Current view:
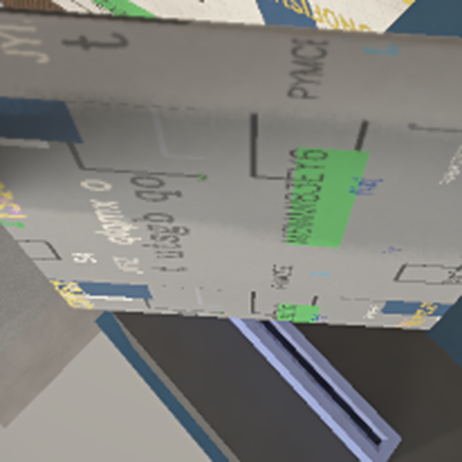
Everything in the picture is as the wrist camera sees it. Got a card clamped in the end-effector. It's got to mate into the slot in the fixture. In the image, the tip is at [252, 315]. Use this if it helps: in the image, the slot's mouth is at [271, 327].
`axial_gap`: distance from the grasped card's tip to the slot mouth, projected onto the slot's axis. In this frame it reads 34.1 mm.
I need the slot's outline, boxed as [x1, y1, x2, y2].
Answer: [175, 225, 378, 442]
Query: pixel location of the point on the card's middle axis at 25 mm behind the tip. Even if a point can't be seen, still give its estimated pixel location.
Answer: [252, 274]
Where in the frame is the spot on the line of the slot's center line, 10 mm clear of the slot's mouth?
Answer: [274, 317]
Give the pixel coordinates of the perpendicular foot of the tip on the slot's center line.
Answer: [283, 290]
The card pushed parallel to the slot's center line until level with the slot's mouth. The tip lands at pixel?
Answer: [245, 348]
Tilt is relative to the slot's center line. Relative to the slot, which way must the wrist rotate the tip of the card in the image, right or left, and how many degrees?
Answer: Left, 2 degrees
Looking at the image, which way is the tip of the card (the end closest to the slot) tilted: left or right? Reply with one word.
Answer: right
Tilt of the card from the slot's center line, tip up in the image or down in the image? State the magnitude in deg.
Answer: 2° down
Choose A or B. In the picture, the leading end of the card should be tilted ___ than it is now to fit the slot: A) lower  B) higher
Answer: B
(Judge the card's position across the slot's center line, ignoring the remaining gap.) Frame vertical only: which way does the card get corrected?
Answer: Toward the top
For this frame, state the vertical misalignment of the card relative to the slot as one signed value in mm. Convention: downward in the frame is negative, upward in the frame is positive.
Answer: -3.7 mm
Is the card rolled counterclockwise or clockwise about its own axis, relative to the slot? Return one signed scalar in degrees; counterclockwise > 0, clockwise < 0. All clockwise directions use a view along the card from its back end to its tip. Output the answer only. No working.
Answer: 40
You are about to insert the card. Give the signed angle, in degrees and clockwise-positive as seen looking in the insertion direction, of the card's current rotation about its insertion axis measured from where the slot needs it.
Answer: -40°
